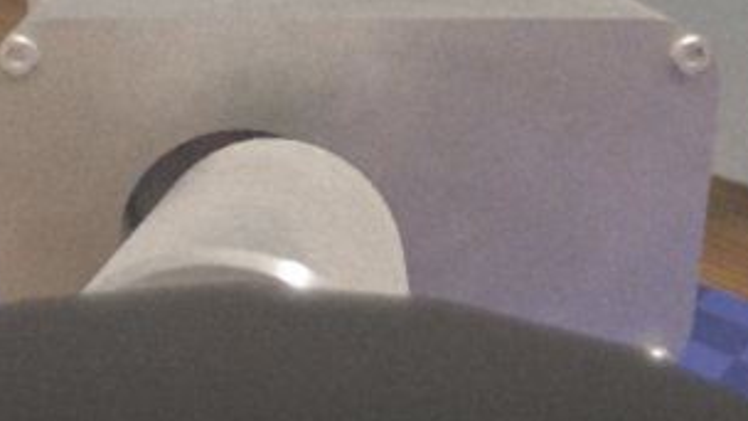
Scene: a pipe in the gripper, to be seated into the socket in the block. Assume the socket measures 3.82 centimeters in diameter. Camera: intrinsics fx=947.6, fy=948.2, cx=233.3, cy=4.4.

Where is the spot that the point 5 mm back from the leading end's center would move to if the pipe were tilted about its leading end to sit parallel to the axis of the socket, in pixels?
(276, 284)
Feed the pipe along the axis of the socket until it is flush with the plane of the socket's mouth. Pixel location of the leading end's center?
(269, 208)
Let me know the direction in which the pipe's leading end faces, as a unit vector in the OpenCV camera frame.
[0.13, -0.04, 0.99]
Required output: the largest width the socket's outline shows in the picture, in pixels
242 px
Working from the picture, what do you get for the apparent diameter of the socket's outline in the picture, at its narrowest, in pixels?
221 px
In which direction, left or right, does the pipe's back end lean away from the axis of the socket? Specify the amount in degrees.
Left, 7°
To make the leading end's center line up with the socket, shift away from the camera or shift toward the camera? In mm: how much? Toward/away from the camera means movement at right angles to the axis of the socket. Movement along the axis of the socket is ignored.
Away, 5.7 mm
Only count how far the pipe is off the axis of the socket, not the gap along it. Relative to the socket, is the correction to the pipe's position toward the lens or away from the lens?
Away from the lens
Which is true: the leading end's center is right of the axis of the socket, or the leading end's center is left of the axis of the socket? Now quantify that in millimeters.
Right, 4.8 mm
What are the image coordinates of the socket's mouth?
(240, 243)
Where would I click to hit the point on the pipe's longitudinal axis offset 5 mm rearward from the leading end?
(271, 277)
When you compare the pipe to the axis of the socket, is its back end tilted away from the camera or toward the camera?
Toward
